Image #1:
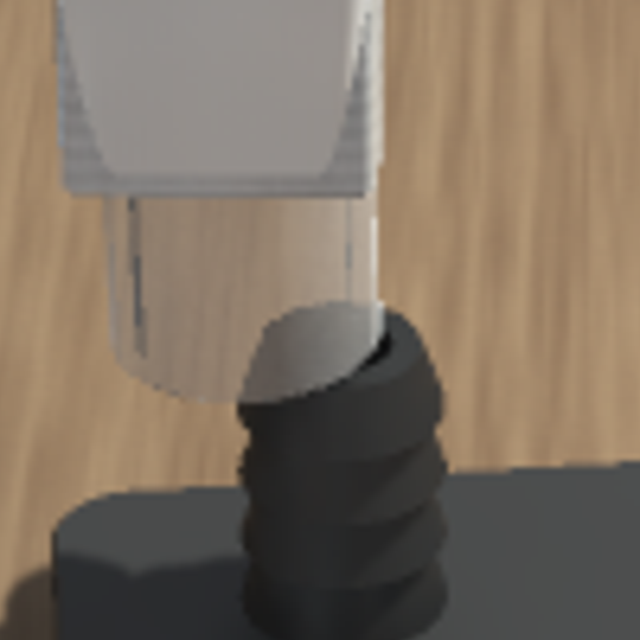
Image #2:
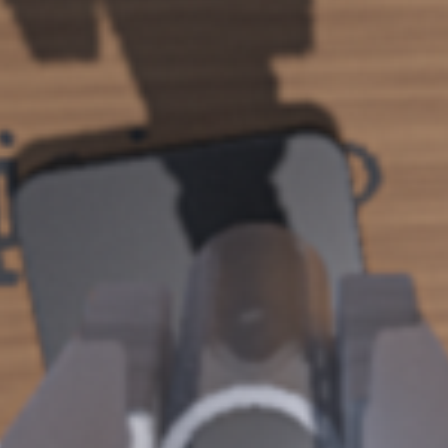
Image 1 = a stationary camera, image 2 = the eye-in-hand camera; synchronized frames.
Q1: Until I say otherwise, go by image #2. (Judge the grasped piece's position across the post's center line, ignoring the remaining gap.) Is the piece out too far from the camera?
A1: No
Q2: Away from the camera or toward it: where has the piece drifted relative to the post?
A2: Toward it
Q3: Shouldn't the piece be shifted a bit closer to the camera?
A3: No
